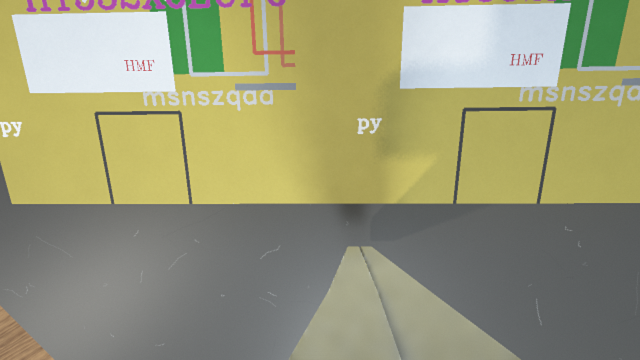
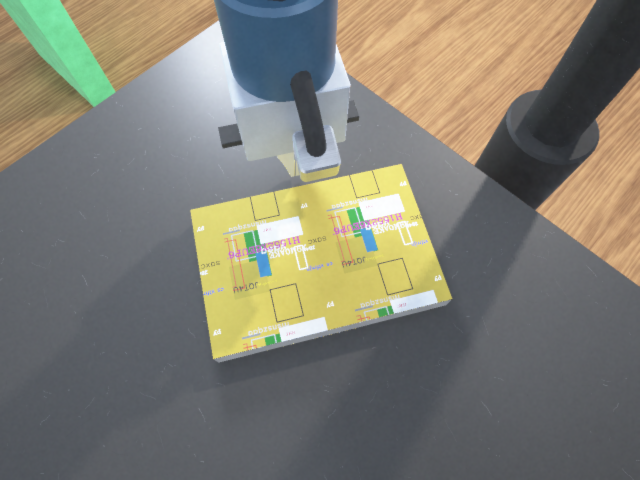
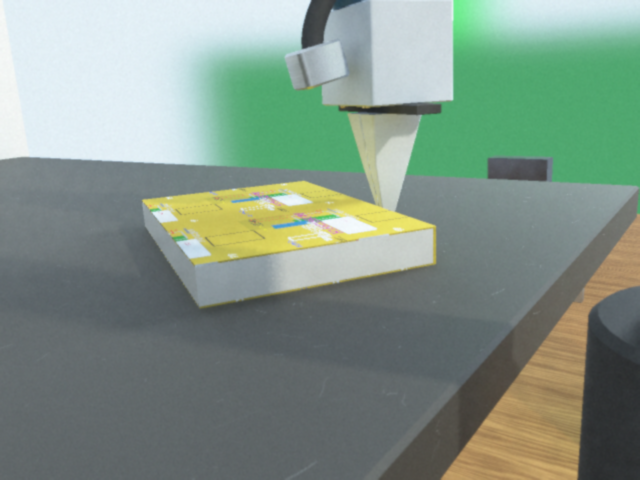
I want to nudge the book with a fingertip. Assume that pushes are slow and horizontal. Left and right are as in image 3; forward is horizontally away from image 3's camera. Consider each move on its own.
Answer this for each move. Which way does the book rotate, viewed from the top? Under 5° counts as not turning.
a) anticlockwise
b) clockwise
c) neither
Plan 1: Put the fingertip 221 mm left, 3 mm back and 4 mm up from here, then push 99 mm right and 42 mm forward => b
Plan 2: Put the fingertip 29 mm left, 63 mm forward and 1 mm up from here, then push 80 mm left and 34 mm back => a
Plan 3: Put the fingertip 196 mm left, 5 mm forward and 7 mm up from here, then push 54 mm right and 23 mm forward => b
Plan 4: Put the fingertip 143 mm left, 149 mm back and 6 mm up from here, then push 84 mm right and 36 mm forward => a
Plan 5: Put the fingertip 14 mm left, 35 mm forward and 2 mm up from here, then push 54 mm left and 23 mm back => a
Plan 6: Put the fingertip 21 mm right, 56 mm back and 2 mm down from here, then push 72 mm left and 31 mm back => b
